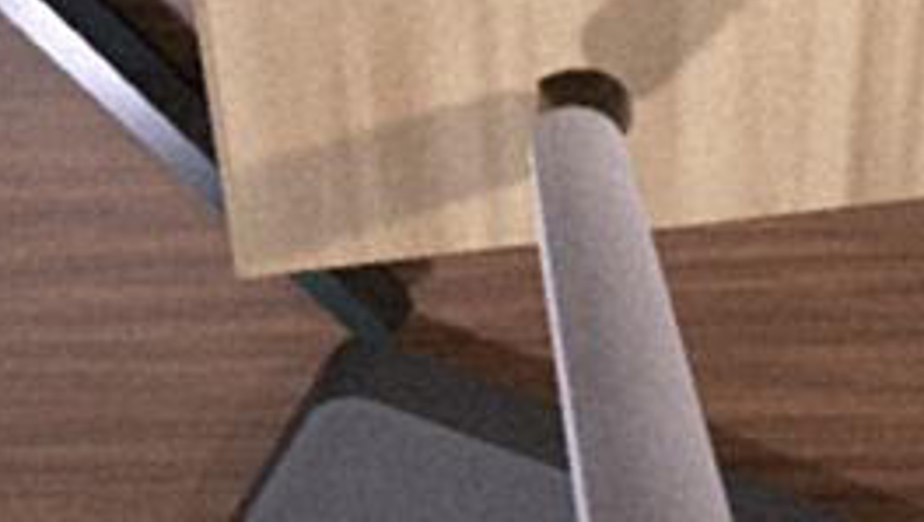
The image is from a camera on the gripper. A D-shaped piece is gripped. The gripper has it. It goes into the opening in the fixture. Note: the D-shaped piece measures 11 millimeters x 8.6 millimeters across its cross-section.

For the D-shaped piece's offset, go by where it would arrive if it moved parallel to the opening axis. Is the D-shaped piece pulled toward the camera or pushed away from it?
pulled

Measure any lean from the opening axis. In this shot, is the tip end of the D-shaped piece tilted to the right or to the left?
It's tilted to the left.

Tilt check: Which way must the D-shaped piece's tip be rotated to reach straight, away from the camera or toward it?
The tip must be rotated 11° toward the camera.

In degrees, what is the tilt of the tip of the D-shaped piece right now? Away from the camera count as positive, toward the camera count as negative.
+11°

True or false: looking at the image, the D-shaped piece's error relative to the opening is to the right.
False

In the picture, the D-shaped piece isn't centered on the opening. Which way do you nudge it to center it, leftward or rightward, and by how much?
Rightward, 1.0 mm

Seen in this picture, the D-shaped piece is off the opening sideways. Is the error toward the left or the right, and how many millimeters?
Toward the left, 1.0 mm
